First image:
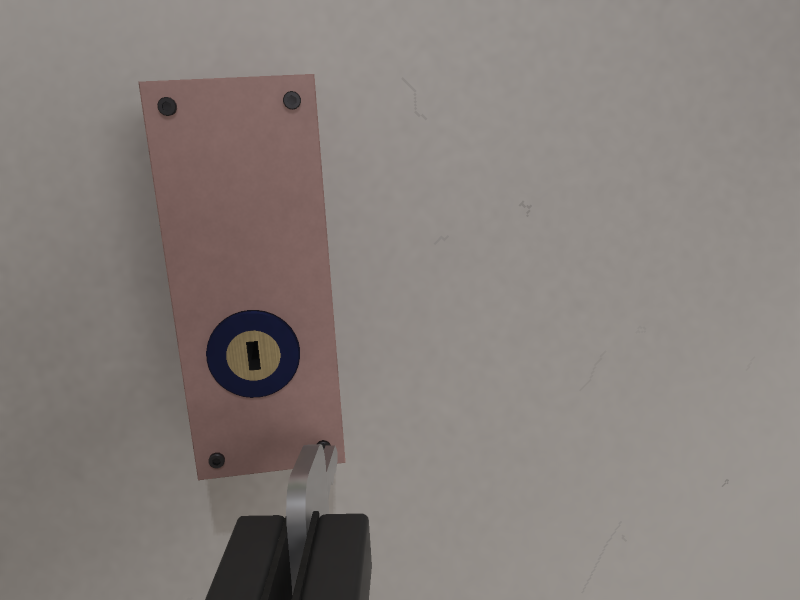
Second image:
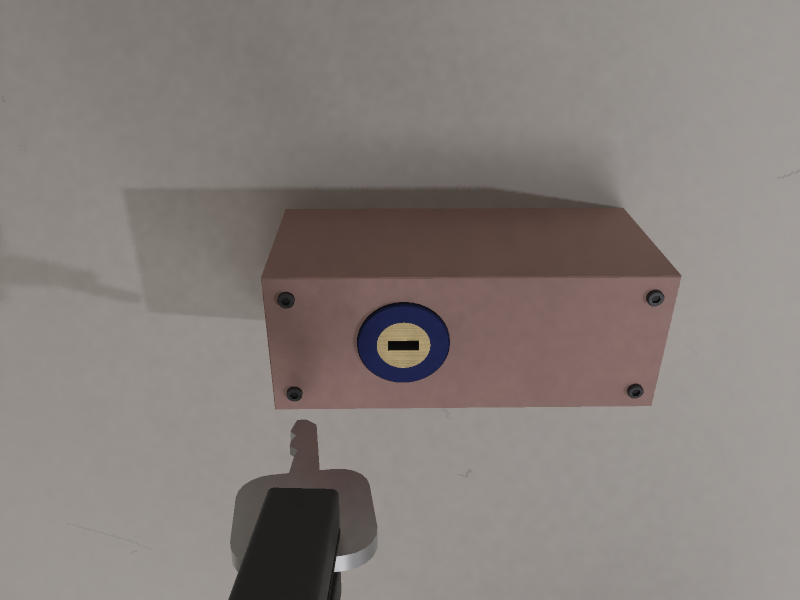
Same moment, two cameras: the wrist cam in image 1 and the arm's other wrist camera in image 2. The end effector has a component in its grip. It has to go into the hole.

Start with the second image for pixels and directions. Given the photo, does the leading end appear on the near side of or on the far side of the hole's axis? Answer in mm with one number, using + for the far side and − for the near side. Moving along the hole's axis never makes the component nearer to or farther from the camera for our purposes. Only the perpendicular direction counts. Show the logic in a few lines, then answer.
The second image: leading end at (301, 423), hole at (403, 345)
The first image: leading end at (332, 454), hole at (253, 355)
Let g be the gap along the axis, d the offset away from the second image's camera, and s the offset to the right in the second image
s ≈ -23.3 mm
In the second image it looks 18.0 mm out along the axis: 0.54 g + 0.83 d + 0.11 s = 18.0
In the first image it looks 23.0 mm across the axis (right is positive): 0.98 d - 0.17 s = 23.0
Solving: g = 8.2 mm, d = 19.4 mm
So: 19.4
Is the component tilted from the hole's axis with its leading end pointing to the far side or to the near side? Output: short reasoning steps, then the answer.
If it were straight, the component would be seen about 40° from end-on
It's seen about 30° from end-on
Its tail end leans 40 - 30 = 10° to the near side, so its leading end points to the far side
So: far side
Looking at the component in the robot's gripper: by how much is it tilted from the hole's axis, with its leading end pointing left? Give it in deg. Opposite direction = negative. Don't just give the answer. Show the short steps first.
Leading end at (301, 423)
20 mm back along its center line: (303, 470)
If it were straight, that would be at (291, 483)
The difference has a component of 10.9 px right
At about 4.64 px/mm, that's 10.9 / 4.64 = 2.3 mm
Its tail end leans asin(2.3 / 20) = 7° that way, so its leading end points left
So: 7
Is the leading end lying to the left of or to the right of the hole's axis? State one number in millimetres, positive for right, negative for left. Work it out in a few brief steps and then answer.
Leading end at (301, 423), hole at (403, 345)
Gap along the axis ≈ 8.3 mm
Pushed straight in, it lands at (305, 402)
Its miss has a component of 93.6 px left
Scale that way ≈ 4.03 px/mm
Offset = 93.6 / 4.03 = 23.2 mm
So: -23.2
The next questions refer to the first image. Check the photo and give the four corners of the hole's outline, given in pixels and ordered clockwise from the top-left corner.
(245, 341), (257, 340), (261, 369), (249, 370)
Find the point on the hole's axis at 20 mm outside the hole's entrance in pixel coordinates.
(248, 387)
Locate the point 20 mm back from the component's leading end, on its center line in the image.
(322, 489)
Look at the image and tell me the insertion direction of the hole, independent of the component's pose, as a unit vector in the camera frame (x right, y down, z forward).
[-0.15, -0.27, 0.95]
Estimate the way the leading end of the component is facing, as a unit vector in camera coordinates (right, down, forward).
[0.02, -0.15, 0.99]
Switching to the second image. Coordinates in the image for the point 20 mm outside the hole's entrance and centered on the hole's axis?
(405, 395)
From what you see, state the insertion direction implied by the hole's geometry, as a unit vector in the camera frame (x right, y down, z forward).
[-0.02, -0.48, 0.88]
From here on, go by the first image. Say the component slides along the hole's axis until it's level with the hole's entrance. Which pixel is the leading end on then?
(331, 439)
